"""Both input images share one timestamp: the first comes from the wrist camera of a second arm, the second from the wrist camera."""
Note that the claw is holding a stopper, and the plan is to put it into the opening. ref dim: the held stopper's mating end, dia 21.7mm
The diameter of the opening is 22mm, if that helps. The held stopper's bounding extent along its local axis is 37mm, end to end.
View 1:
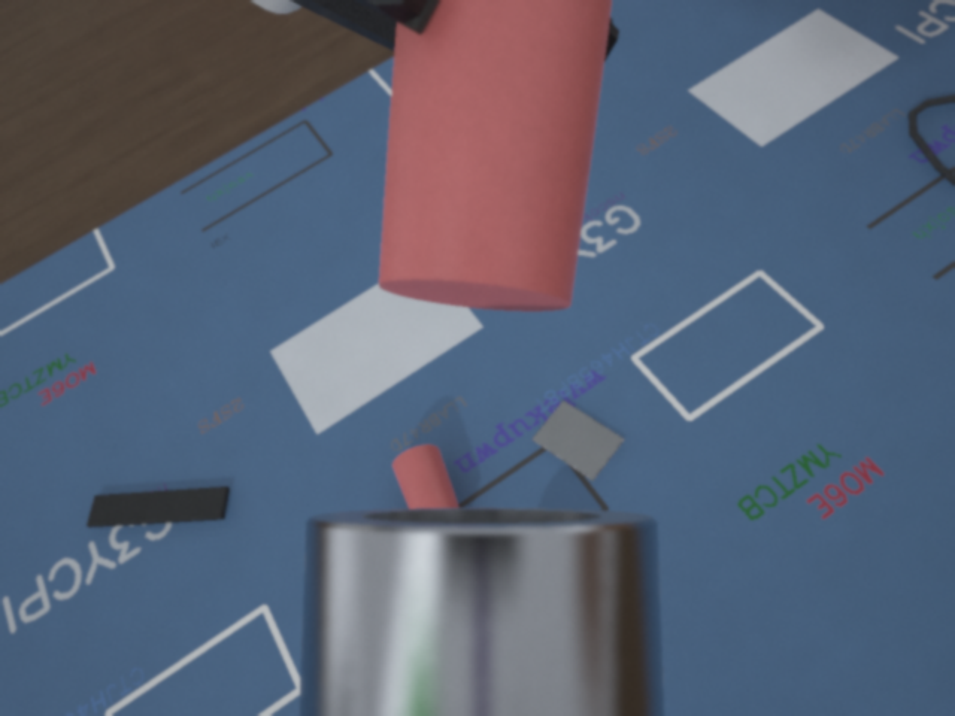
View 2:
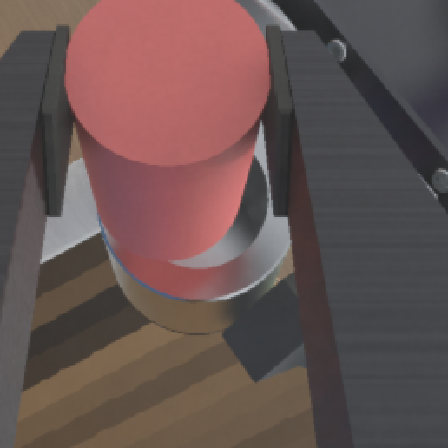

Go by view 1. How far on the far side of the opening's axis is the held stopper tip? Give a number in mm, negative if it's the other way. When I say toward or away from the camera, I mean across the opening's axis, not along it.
6.0
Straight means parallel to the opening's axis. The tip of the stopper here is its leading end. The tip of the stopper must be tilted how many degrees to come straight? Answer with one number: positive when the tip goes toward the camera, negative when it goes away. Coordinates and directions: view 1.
+5°
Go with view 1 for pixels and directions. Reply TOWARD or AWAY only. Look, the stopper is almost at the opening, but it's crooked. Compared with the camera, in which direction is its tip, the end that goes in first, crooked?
AWAY
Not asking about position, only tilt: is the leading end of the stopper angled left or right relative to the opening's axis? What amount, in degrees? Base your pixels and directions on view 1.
left, 6°
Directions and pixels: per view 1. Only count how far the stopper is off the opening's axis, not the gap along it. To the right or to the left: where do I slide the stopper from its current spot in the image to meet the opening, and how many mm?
To the right, 0.7 mm
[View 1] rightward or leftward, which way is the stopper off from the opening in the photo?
leftward
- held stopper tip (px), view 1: [474, 297]
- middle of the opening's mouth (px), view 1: [481, 515]
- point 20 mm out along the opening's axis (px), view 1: [481, 304]
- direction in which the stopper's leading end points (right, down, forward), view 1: [-0.10, 0.99, -0.07]
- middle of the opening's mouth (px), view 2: [198, 195]
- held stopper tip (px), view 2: [167, 188]
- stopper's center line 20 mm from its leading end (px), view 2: [167, 128]
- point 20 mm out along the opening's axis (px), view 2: [199, 162]
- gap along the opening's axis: 22.1 mm
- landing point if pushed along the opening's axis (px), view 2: [169, 221]
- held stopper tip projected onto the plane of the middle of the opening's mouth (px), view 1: [474, 512]
